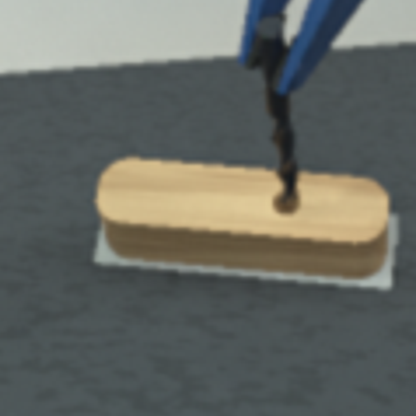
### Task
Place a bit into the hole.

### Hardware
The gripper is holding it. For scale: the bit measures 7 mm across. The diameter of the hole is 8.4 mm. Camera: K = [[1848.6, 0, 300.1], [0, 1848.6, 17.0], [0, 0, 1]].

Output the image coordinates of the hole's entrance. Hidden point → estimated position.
[286, 202]
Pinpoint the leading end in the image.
[289, 198]
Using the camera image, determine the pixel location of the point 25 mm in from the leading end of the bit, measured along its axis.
[283, 151]
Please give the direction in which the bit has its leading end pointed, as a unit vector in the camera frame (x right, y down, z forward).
[0.05, 0.59, 0.81]
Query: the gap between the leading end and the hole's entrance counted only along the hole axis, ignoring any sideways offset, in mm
8 mm
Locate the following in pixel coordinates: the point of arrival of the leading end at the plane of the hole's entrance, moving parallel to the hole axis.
[290, 212]
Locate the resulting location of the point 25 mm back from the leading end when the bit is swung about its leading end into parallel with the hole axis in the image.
[285, 150]
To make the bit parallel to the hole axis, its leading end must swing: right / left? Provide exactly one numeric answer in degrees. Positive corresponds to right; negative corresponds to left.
-1
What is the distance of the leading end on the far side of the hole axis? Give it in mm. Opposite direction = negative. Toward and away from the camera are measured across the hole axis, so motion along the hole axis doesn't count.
-3
